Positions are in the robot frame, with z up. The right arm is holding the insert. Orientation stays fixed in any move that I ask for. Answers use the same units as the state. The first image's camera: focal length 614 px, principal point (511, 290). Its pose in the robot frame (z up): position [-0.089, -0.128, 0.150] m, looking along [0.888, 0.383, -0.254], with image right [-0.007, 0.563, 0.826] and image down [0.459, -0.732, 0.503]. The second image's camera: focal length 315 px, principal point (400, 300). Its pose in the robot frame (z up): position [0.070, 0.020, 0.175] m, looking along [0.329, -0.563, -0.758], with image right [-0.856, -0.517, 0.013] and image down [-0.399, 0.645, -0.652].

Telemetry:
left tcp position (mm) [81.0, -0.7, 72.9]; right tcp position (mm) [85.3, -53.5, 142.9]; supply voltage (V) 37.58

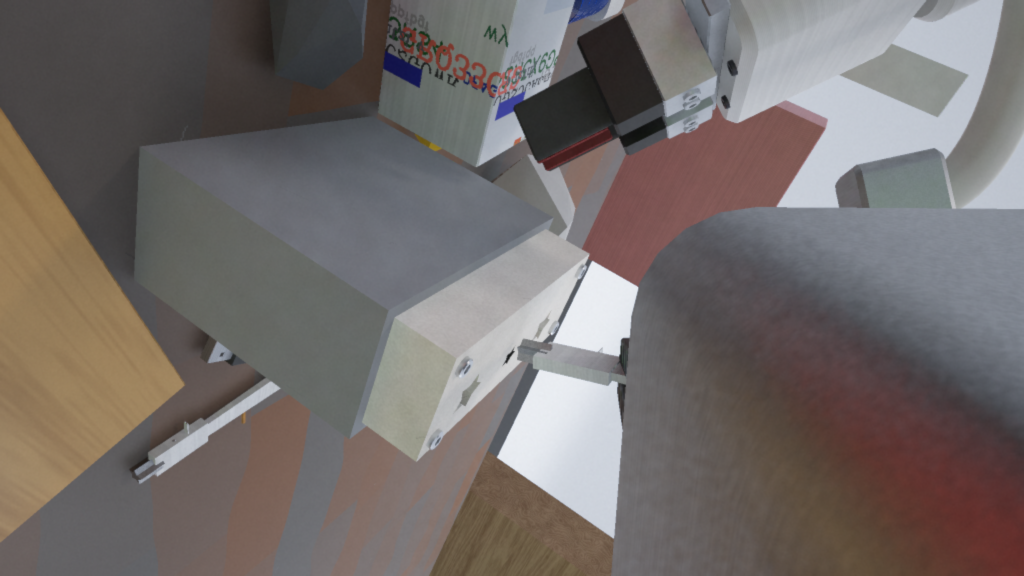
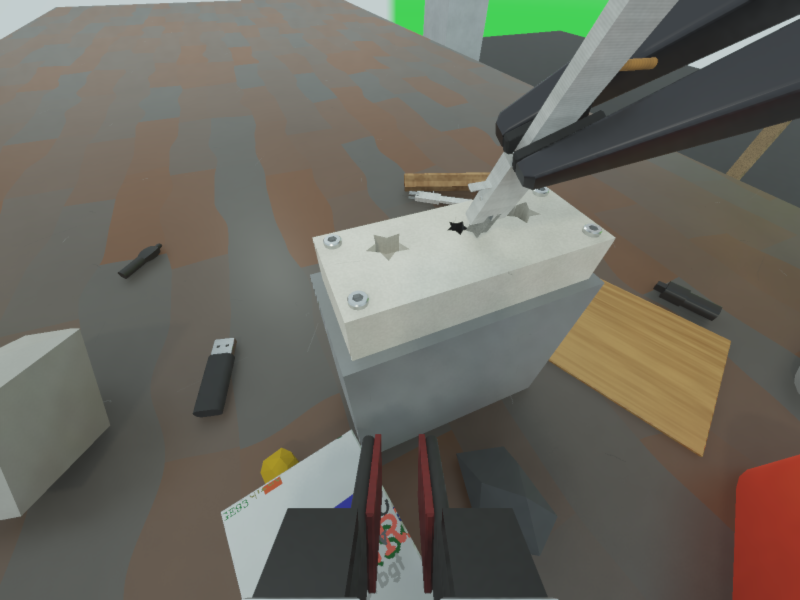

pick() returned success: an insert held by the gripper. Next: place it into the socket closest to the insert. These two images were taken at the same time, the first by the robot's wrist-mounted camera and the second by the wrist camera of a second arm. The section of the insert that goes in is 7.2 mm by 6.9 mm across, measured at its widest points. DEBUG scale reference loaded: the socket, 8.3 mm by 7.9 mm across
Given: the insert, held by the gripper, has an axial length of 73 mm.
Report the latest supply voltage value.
37.58 V

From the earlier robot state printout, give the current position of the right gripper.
[85.3, -53.5, 142.9]

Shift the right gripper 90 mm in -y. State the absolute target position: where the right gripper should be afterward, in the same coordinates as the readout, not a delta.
[85.3, -143.5, 142.9]
